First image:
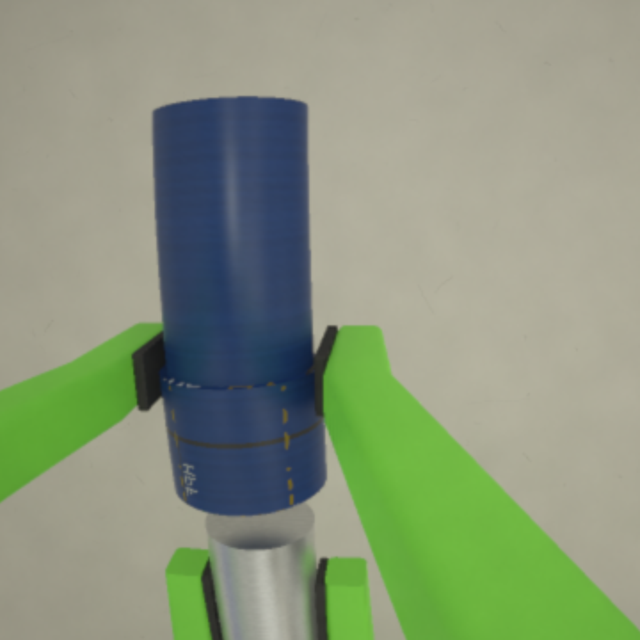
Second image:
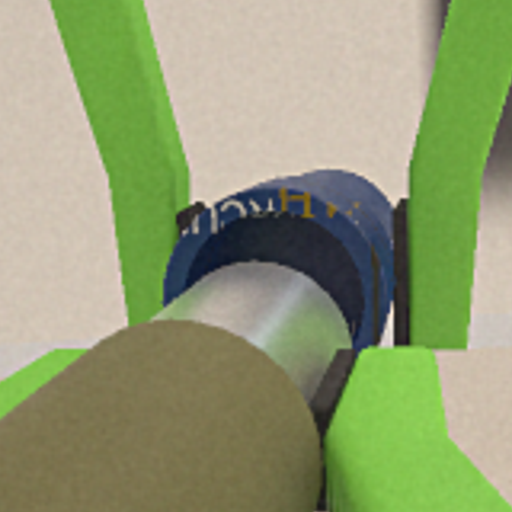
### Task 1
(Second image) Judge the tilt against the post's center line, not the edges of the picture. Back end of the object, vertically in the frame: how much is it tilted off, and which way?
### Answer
2°, down
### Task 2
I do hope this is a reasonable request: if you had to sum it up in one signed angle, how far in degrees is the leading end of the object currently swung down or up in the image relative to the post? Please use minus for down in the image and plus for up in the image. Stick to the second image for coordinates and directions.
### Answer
+2°
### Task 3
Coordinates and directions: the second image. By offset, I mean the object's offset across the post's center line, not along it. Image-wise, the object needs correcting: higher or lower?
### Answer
Lower
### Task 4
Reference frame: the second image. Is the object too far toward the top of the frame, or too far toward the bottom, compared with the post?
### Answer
Too far toward the top
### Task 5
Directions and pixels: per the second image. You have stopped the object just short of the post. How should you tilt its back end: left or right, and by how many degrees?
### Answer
Right, 2°
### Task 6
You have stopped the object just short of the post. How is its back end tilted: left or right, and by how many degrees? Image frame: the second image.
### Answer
Left, 2°
